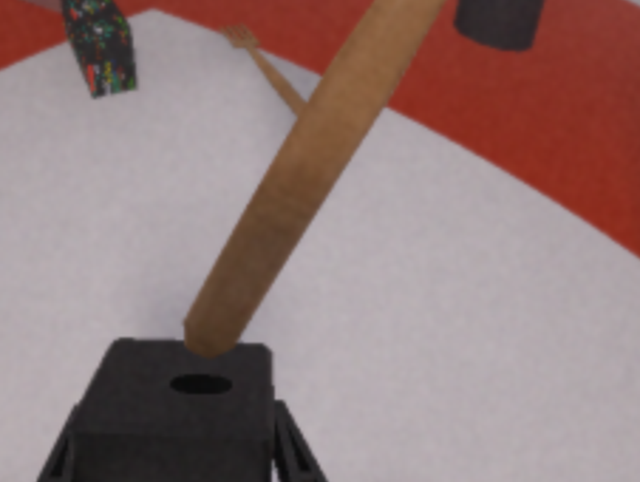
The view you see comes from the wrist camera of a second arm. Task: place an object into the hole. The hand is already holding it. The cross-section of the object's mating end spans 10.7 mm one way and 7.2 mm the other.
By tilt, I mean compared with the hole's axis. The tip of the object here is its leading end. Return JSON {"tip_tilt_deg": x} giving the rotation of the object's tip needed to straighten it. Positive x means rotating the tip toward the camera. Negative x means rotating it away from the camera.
{"tip_tilt_deg": 11}
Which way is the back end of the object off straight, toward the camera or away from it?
Toward the camera, by 11°.
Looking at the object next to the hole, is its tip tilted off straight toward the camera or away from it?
Its tip is tilted off away from the camera.
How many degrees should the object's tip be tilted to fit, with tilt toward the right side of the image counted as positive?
25°
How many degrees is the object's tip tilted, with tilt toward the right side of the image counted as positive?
-25°
